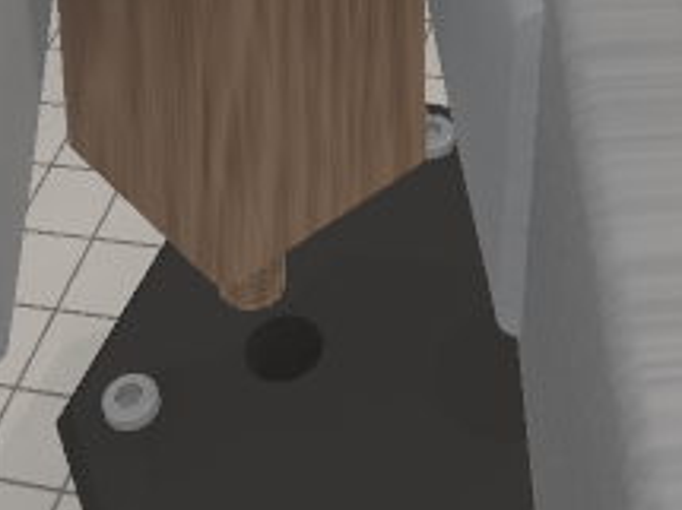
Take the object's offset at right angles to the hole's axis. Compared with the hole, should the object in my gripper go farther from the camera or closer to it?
It should go farther from the camera.
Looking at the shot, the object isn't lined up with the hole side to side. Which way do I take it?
Right
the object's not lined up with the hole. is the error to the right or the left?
to the left
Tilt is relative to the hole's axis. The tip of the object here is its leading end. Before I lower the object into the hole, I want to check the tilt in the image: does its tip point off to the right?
No
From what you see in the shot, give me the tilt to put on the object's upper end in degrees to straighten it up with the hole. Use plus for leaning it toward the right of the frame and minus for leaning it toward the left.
-9°
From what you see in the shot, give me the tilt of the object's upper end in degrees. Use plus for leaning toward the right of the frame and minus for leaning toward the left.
9°
